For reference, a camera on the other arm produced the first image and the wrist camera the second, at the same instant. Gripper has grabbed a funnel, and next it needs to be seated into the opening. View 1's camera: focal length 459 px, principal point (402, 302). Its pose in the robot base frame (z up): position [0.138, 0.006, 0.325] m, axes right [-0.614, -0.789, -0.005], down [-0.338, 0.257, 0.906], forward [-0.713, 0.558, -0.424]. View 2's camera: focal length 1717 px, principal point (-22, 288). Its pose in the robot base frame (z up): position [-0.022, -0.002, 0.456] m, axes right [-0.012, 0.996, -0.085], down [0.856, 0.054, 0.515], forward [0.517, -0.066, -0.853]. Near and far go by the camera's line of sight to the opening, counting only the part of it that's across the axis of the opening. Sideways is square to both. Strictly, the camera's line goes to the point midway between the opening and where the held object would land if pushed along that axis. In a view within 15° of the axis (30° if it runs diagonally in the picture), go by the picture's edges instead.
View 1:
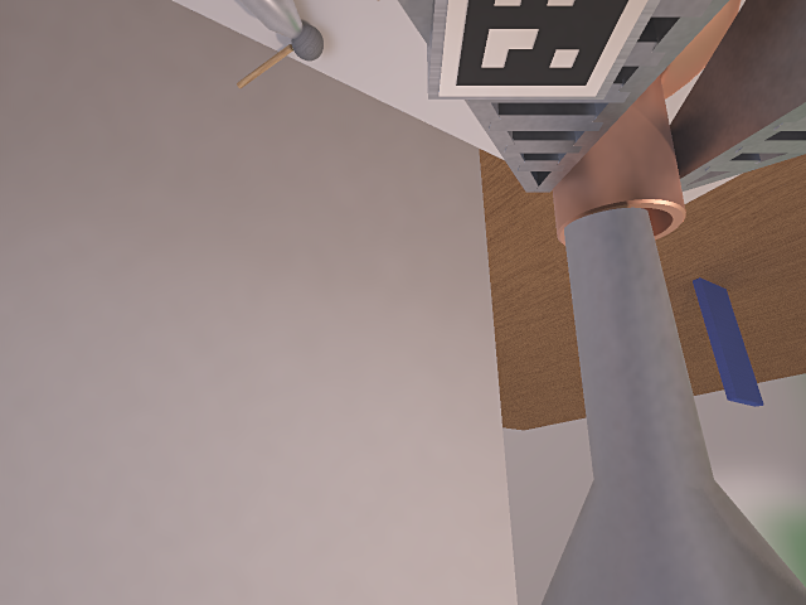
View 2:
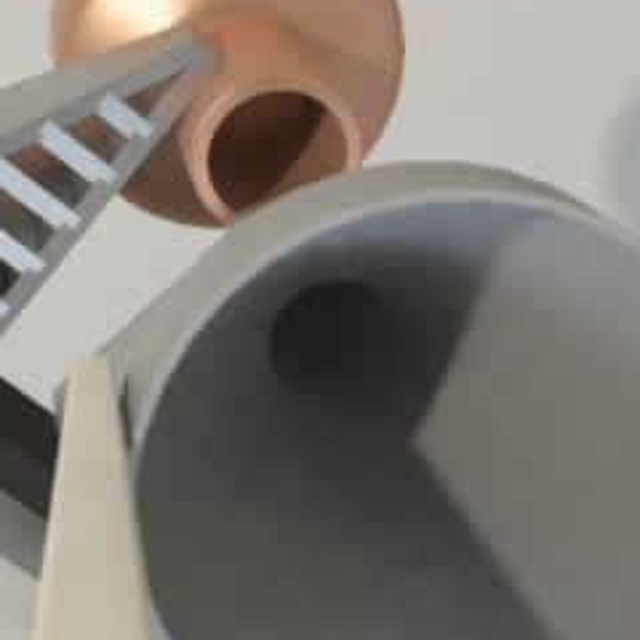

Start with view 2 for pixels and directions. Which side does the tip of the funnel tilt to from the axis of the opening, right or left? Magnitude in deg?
3° left
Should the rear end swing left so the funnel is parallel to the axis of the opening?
yes
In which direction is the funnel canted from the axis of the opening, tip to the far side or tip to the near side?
far side
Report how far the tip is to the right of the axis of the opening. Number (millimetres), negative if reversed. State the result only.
-5.0
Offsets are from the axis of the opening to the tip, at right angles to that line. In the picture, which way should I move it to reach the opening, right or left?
right
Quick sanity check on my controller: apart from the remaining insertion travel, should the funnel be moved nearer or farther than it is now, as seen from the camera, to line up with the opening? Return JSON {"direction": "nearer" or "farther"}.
{"direction": "nearer"}
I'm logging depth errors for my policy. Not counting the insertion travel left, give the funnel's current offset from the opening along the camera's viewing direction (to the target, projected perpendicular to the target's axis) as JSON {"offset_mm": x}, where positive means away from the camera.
{"offset_mm": 8.9}
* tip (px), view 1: (604, 222)
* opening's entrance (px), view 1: (618, 230)
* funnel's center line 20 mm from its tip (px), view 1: (628, 357)
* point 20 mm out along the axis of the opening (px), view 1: (635, 348)
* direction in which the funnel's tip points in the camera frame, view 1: [-0.10, -0.98, 0.17]
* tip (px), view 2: (271, 251)
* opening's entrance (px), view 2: (277, 158)
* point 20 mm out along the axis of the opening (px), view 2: (310, 223)
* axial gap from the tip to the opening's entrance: 2.6 mm
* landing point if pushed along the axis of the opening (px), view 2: (267, 242)
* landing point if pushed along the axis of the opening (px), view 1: (602, 206)
